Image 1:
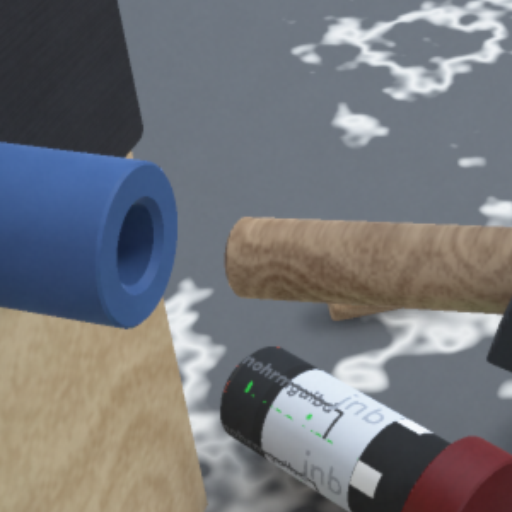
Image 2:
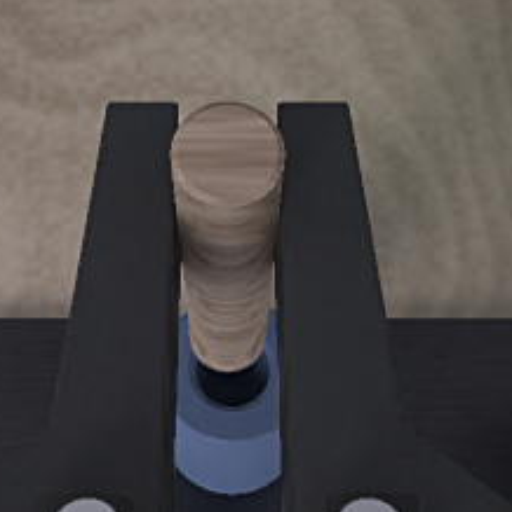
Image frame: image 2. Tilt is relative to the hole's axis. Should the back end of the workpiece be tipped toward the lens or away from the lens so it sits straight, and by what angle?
Away from the lens, 6°

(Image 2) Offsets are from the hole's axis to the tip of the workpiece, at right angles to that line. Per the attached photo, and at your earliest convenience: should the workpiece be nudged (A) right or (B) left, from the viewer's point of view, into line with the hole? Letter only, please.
A

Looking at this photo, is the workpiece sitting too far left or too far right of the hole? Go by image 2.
It's sitting too far left.

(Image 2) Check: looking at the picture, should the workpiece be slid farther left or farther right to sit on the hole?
Farther right
